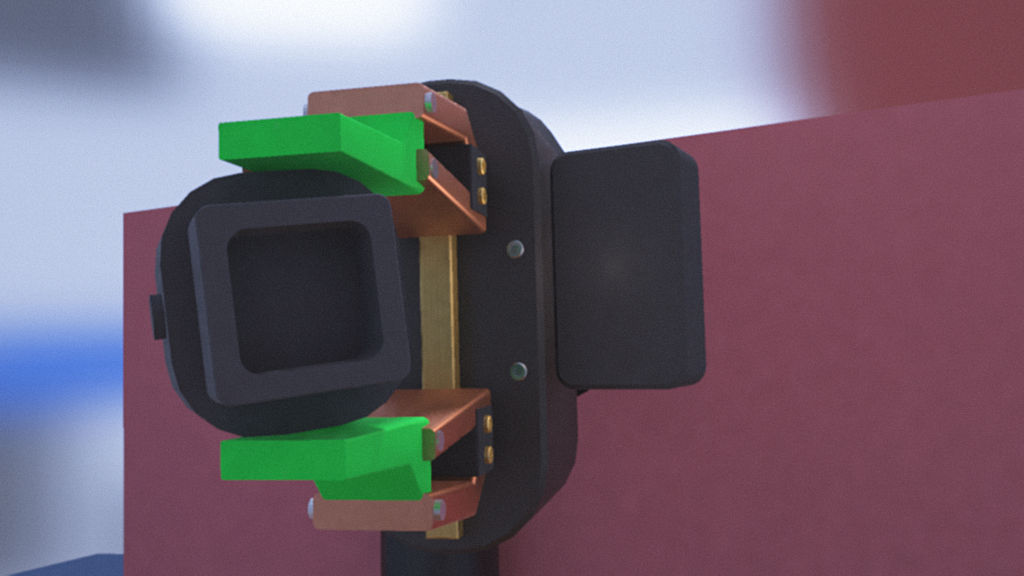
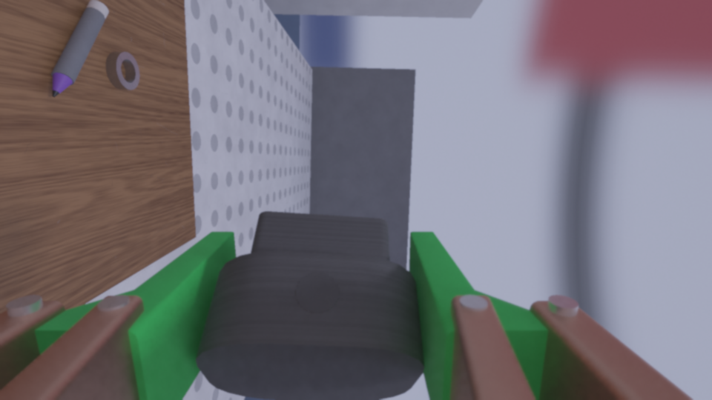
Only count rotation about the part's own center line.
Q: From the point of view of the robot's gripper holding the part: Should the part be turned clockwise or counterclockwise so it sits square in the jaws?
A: Counterclockwise

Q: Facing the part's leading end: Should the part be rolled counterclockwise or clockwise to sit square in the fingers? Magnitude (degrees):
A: Clockwise, 6°

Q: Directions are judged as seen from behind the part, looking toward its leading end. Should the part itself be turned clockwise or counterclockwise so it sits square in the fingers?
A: Counterclockwise

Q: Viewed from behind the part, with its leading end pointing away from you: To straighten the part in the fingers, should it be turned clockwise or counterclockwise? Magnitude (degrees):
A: Counterclockwise, 6°
